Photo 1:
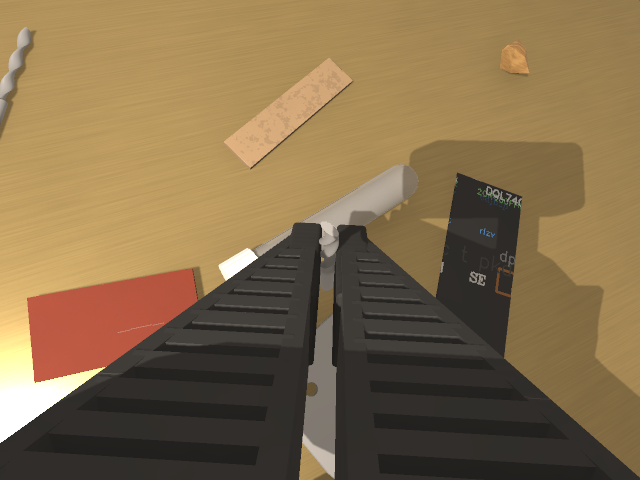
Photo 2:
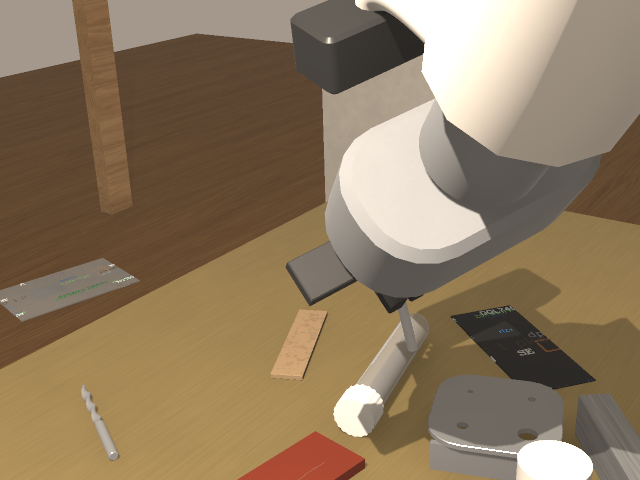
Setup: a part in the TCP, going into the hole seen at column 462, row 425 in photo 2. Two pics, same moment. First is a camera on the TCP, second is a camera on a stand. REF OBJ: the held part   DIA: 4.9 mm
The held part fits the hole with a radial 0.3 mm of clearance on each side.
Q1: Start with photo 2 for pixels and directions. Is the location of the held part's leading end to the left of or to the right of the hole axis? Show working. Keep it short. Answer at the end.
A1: Leading end at (412, 349), hole at (462, 425)
Gap along the axis ≈ 22.0 mm
Pushed straight in, it lands at (412, 387)
Its miss has a component of 50.9 px to the left
Scale that way ≈ 2.08 px/mm
Offset = 50.9 / 2.08 = 24.5 mm
Answer: Left

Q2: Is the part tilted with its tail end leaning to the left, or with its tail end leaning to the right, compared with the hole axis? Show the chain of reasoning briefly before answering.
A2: Leading end at (412, 349)
20 mm back along its center line: (404, 316)
If it were straight, that would be at (413, 313)
The difference has a component of 8.4 px to the left
At about 2.07 px/mm, that's 8.4 / 2.07 = 4.1 mm
Its tail end leans asin(4.1 / 20) = 12° that way, so its leading end points to the right
Answer: Left

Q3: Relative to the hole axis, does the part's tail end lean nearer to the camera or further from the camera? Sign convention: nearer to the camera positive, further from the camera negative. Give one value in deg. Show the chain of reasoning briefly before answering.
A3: Leading end at (412, 349)
20 mm back along its center line: (404, 316)
If it were straight, that would be at (413, 313)
The difference has a component of 2.5 px nearer to the camera
At about 0.96 px/mm, that's 2.5 / 0.96 = 2.6 mm
Its tail end leans asin(2.6 / 20) = 7° that way, so its leading end points further from the camera
Answer: 7

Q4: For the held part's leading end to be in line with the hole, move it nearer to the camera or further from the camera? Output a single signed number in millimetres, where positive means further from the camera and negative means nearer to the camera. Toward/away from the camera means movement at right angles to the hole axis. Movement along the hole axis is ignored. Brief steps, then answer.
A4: Photo 2: leading end at (412, 349), hole at (462, 425)
Photo 1: leading end at (326, 284), hole at (311, 389)
Let g be the gap along the axis, d the offset away from photo 2's camera, and s the offset to the right in photo 2
s ≈ -24.5 mm
In photo 2 it looks 35.1 mm out along the axis: 0.82 g + 0.57 d + 0.02 s = 35.1
In photo 1 it looks -36.5 mm across the axis (down is positive): -0.96 d + 0.28 s = -36.5
Solving: g = 21.9 mm, d = 30.9 mm
Answer: -30.9
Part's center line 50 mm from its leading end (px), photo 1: (328, 250)
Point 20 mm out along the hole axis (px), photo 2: (463, 388)
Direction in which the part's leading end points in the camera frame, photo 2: [0.25, 0.85, 0.47]
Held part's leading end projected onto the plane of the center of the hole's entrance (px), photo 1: (314, 292)

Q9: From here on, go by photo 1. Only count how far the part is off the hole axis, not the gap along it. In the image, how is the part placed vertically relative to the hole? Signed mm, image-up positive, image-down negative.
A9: +39.3 mm

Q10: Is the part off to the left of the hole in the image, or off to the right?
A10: It's off to the right.

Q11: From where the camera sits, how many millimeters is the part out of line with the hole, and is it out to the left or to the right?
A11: 1.0 mm, to the right

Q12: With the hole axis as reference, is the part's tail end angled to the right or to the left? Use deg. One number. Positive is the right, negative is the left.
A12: -14
